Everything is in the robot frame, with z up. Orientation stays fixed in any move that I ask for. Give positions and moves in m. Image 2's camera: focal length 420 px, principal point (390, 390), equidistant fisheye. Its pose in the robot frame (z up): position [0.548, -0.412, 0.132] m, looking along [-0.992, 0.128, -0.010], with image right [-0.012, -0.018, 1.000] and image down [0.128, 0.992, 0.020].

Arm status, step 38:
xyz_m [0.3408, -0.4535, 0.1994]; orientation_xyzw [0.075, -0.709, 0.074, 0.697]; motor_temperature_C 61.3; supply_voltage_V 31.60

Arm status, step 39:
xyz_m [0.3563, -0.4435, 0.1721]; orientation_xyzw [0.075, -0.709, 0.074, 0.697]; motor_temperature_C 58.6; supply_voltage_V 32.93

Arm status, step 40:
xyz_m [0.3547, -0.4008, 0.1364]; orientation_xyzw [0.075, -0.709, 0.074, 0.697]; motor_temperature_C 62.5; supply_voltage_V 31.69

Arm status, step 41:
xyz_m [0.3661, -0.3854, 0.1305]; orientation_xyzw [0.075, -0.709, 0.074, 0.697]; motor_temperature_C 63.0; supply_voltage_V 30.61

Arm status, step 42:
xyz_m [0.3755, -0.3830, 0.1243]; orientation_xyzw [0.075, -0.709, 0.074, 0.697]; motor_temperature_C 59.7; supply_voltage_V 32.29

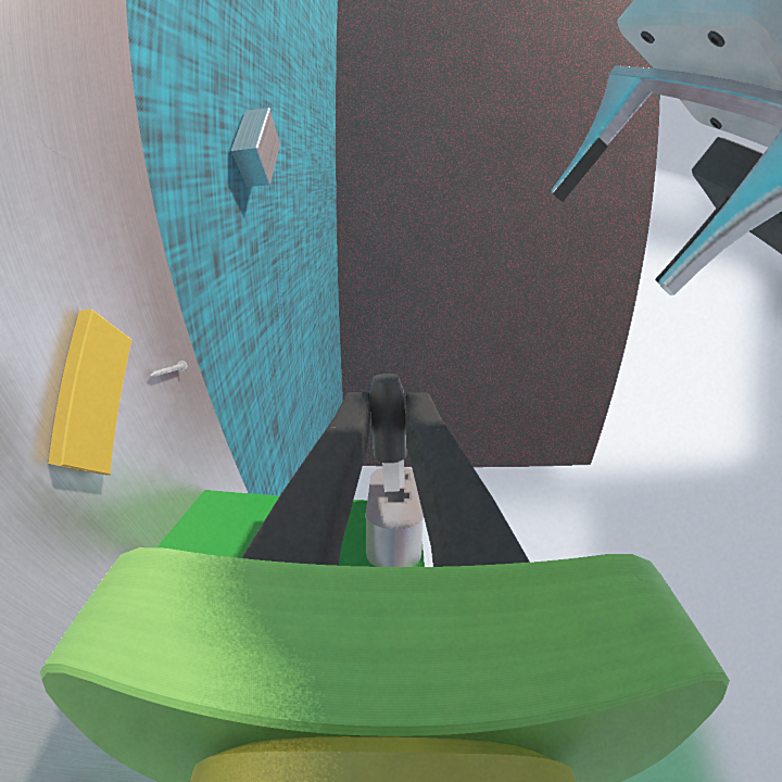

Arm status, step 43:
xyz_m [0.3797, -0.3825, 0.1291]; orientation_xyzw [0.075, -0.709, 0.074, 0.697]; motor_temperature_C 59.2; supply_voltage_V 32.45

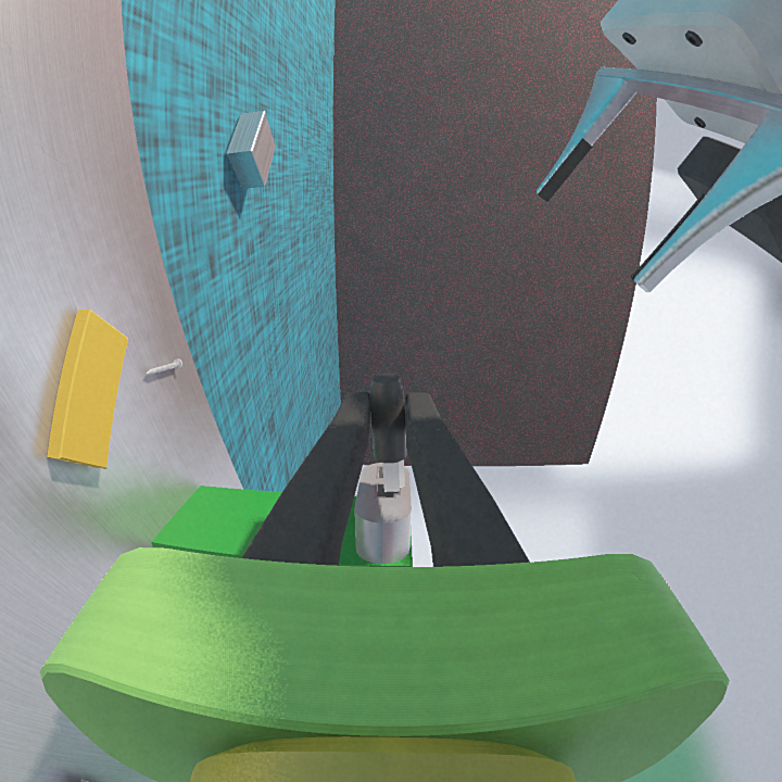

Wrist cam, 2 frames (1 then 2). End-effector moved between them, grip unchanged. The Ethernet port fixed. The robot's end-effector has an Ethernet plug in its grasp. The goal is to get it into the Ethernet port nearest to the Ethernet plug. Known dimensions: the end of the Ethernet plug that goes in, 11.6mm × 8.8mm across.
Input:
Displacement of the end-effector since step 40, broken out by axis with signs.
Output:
[0.0250, 0.0183, -0.0073]

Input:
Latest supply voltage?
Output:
32.45 V
